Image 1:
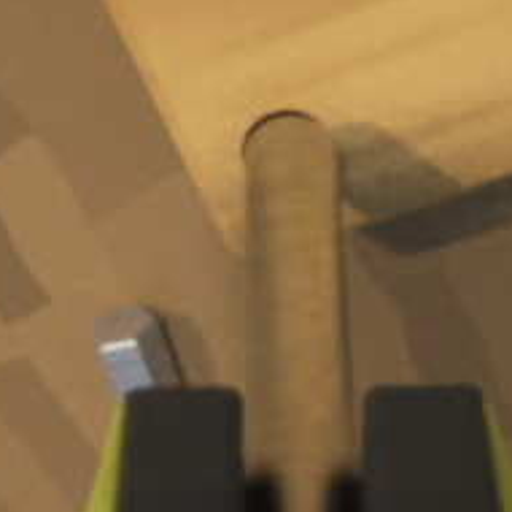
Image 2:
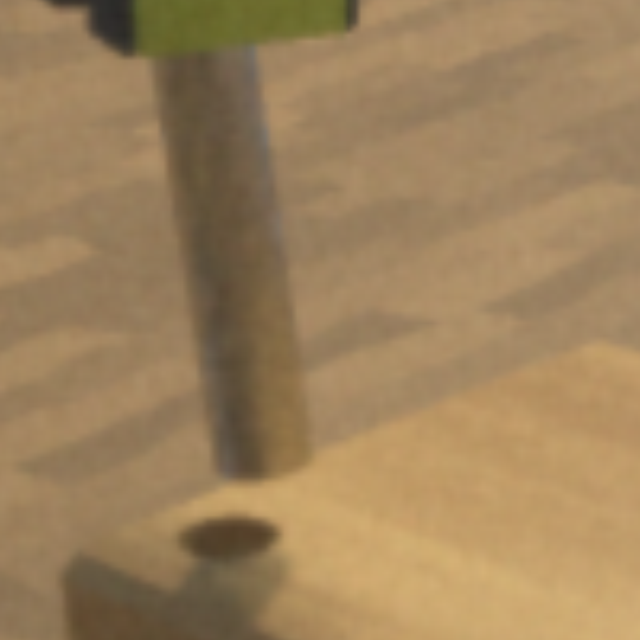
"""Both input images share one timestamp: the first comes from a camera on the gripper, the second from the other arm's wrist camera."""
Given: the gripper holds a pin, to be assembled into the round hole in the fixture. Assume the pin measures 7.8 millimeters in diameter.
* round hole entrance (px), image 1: (287, 151)
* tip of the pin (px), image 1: (291, 155)
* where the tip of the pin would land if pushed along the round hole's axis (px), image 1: (290, 118)
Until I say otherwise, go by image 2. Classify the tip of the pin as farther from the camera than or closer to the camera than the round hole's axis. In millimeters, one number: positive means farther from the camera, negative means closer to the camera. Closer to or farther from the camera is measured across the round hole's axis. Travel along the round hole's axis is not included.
0.8
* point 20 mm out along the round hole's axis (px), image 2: (209, 291)
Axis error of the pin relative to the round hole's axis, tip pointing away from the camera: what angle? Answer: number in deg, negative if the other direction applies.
1
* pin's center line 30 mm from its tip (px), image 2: (207, 86)
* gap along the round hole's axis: 5.8 mm
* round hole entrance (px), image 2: (228, 537)
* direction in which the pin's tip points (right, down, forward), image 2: [0.18, 0.88, 0.44]
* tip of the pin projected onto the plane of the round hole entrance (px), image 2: (268, 530)
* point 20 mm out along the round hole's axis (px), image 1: (292, 291)
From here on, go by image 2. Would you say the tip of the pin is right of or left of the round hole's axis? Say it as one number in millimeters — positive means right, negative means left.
3.1
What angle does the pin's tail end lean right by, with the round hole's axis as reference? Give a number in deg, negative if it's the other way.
-4
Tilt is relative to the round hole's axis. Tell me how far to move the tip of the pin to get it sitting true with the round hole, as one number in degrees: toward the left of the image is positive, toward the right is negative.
4°
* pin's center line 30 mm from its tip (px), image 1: (299, 417)
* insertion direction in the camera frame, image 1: [-0.01, -0.74, 0.67]
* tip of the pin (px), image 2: (263, 460)
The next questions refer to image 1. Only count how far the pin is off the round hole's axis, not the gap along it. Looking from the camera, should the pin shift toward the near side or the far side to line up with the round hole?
Far side
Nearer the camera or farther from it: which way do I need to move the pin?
Farther from it.
